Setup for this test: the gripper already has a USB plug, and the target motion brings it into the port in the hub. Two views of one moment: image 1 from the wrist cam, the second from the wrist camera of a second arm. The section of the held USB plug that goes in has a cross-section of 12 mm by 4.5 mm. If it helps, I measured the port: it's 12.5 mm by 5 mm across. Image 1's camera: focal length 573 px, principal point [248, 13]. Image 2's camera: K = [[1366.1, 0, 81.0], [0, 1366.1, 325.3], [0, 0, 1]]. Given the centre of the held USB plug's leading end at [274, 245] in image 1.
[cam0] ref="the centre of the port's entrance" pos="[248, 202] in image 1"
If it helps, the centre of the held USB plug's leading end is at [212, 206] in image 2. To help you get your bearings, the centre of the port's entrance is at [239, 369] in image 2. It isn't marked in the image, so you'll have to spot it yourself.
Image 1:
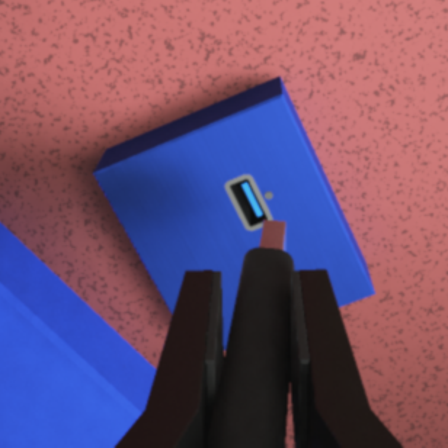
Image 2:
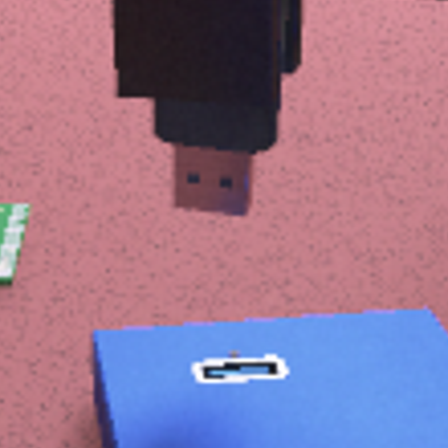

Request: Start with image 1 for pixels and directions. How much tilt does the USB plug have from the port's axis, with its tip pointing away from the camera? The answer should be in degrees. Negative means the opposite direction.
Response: -3

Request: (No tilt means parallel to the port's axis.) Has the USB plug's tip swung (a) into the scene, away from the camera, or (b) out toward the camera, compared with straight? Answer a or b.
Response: b

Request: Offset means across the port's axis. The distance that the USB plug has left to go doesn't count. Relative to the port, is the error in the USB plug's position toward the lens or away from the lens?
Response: Toward the lens

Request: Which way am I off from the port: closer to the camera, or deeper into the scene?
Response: Closer to the camera.

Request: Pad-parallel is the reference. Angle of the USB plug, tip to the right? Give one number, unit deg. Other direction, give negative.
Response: +7

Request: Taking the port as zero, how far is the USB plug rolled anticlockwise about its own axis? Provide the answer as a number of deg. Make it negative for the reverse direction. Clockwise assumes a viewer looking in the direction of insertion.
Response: -24

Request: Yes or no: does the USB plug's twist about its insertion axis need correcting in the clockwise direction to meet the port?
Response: No

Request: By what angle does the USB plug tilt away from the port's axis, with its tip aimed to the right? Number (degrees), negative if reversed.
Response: +7

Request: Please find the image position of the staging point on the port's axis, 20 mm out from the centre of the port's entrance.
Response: [248, 254]

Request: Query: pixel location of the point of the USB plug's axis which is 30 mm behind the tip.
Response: [257, 379]

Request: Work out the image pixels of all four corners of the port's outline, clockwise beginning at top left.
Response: [229, 185], [247, 177], [268, 219], [250, 227]

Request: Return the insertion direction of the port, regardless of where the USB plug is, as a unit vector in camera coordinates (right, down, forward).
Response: [0.01, -0.22, 0.97]

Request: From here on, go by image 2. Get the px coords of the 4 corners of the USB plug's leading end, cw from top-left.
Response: [179, 195], [252, 205], [246, 218], [171, 207]

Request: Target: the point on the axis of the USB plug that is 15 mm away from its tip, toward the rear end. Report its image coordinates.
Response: [215, 119]

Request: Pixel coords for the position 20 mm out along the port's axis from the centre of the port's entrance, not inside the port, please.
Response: [241, 255]

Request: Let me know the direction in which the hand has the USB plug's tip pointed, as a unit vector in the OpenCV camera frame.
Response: [0.02, 0.84, 0.55]

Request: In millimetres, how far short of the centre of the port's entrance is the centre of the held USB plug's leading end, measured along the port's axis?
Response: 25.6 mm

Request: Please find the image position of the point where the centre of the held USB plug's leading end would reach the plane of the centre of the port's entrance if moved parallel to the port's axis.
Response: [211, 351]

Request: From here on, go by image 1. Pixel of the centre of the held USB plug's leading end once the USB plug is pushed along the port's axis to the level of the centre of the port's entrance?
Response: [270, 180]
